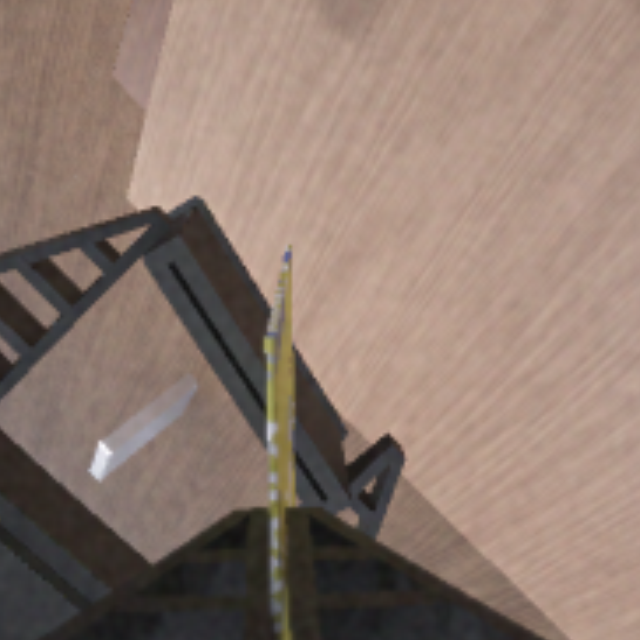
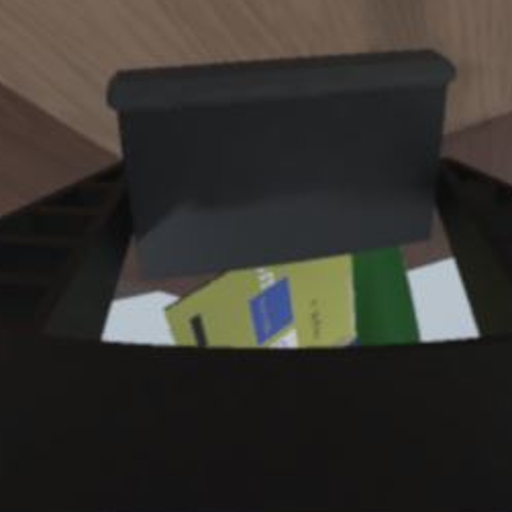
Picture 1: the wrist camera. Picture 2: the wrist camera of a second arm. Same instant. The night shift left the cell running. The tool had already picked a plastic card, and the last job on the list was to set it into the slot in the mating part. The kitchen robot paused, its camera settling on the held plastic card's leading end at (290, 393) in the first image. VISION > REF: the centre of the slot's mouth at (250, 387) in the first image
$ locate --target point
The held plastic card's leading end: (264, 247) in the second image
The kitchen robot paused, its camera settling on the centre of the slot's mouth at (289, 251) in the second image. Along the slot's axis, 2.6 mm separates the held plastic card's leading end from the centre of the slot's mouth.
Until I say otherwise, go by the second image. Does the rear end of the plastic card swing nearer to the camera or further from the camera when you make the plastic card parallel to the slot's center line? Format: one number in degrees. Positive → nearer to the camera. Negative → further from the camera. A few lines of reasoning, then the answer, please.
Leading end at (264, 247)
30 mm back along its center line: (279, 340)
If it were straight, that would be at (269, 344)
The difference has a component of 3.3 px further from the camera
At about 2.76 px/mm, that's 3.3 / 2.76 = 1.2 mm
Its rear end leans asin(1.2 / 30) = 2° that way, so its leading end points nearer to the camera
Answer: 2
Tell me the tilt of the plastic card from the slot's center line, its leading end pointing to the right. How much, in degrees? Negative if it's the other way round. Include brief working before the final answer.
Leading end at (264, 247)
30 mm back along its center line: (279, 340)
If it were straight, that would be at (269, 344)
The difference has a component of 10.5 px to the right
At about 4.07 px/mm, that's 10.5 / 4.07 = 2.6 mm
Its rear end leans asin(2.6 / 30) = 5° that way, so its leading end points to the left
Answer: -5
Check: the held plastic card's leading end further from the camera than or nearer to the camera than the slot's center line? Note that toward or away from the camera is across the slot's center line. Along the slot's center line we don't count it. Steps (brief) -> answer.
The second image: leading end at (264, 247), slot at (289, 251)
The first image: leading end at (290, 393), slot at (250, 387)
Let g be the gap along the axis, d the offset away from the second image's camera, and s the offset to the right in the second image
s ≈ -5.2 mm
In the second image it looks -0.9 mm out along the axis: 0.81 g - 0.58 d - 0.02 s = -0.9
In the first image it looks 7.4 mm across the axis (right is positive): 0.68 d - 0.74 s = 7.4
Solving: g = 2.5 mm, d = 5.2 mm
Answer: Further
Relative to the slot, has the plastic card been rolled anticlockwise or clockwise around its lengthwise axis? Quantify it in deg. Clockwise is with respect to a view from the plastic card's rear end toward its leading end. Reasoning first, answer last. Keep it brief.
Across its leading end, its midline runs from (168, 306) to (343, 197)
Matched to the slot, that would run from (148, 269) to (375, 223)
So it's rolled about 30° clockwise
Answer: 30° clockwise
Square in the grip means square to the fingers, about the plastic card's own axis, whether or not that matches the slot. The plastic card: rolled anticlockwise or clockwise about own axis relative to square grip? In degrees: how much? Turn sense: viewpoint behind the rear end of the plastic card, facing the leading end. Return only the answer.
0°
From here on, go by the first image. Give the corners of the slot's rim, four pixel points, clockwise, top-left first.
(170, 269), (176, 265), (326, 495), (320, 498)
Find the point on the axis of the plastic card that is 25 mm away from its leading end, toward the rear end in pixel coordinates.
(288, 432)
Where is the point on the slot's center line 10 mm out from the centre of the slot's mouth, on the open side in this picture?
(248, 405)
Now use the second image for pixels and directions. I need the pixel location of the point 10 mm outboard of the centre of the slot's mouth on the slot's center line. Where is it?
(289, 288)
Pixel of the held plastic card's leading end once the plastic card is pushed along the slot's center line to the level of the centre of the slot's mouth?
(264, 238)
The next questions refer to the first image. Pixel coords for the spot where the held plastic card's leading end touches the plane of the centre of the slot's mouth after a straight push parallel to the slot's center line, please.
(290, 388)
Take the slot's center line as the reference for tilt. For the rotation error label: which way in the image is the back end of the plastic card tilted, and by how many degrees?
Left, 2°
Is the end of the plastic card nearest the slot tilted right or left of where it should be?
right
